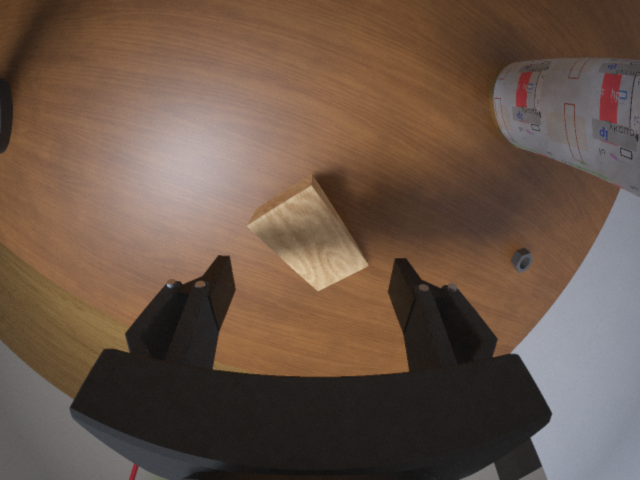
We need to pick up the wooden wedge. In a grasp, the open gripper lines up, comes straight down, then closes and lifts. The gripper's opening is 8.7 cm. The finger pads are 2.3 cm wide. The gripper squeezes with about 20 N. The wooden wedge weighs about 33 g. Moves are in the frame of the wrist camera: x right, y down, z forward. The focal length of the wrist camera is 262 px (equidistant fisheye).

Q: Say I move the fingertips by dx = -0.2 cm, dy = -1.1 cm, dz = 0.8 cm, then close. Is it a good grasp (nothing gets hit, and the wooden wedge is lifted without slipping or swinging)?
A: No

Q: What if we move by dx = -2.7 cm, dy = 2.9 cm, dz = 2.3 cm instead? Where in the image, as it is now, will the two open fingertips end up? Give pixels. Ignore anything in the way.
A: (208, 311) and (338, 316)

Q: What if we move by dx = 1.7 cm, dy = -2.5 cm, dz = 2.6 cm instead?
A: (271, 229) and (405, 232)

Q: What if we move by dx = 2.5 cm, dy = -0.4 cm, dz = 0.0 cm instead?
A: (278, 267) and (432, 268)
